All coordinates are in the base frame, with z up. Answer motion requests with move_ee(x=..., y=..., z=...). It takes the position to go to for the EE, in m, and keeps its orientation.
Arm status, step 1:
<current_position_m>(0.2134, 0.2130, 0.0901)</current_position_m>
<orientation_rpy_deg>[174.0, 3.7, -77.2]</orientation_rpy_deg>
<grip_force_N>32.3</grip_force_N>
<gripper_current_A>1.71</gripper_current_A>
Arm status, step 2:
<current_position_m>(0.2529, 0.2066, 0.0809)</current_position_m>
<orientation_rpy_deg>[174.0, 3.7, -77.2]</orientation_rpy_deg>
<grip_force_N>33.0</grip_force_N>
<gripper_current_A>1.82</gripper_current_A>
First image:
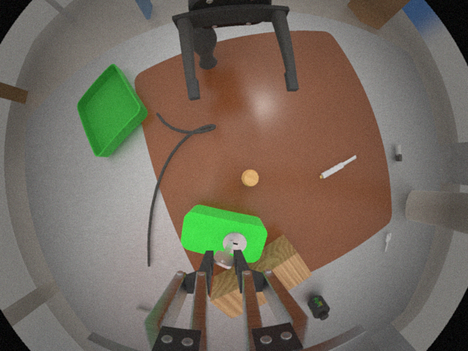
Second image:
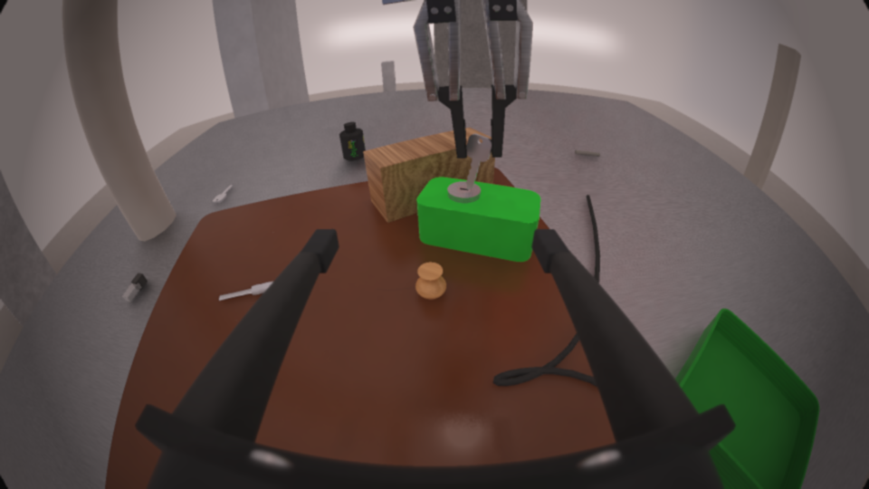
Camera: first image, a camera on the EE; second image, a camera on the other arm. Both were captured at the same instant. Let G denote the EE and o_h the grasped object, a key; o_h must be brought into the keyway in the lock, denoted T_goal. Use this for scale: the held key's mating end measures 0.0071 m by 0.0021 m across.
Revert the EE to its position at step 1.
move_ee(x=0.2134, y=0.2130, z=0.0901)
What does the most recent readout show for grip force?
33.0 N
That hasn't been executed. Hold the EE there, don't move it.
move_ee(x=0.2529, y=0.2066, z=0.0809)
